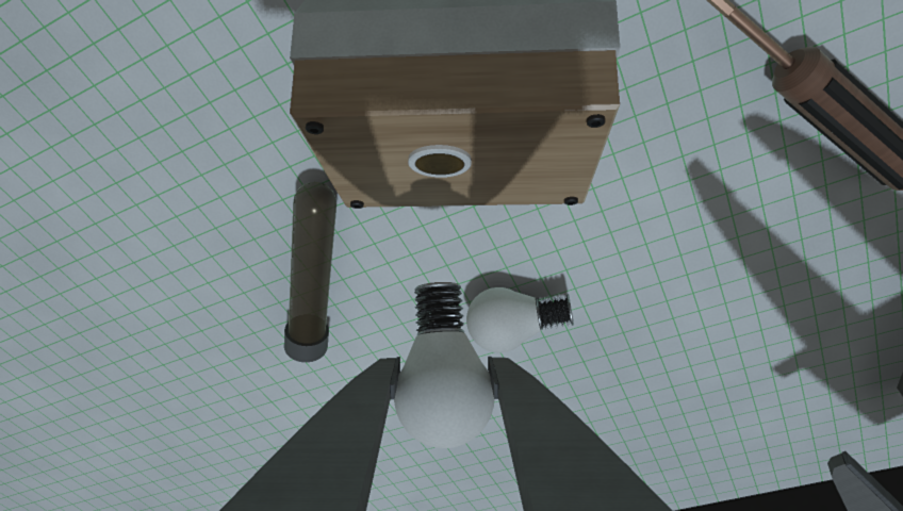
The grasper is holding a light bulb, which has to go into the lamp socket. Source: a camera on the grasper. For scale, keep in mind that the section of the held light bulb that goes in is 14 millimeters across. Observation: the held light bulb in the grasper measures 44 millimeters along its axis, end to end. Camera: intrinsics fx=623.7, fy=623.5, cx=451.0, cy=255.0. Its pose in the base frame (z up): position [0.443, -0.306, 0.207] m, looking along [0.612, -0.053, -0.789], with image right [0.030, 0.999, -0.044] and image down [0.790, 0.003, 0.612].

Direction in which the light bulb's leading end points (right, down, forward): [-0.06, -0.97, 0.25]
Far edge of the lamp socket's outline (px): [439, 175]
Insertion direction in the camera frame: [0.01, -0.95, 0.30]
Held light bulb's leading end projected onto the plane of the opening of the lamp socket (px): [439, 163]

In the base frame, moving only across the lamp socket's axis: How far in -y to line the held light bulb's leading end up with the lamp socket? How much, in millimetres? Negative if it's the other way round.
0
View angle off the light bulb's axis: 78.1°
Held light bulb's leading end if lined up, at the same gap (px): [437, 287]
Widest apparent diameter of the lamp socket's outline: 50 px
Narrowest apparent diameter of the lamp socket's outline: 22 px

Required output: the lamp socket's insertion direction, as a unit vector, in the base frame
[-0.57, -0.01, -0.82]

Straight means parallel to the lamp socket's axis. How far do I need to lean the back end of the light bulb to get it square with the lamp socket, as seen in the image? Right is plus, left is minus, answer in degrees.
-4.2°
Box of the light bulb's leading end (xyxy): [414, 281, 461, 291]
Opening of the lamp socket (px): [439, 164]
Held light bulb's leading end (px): [437, 286]

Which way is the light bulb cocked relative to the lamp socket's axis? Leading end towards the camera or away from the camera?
Towards

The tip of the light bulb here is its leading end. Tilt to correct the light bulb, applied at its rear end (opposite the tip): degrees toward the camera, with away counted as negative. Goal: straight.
2.5°
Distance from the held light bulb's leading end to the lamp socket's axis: 1 mm
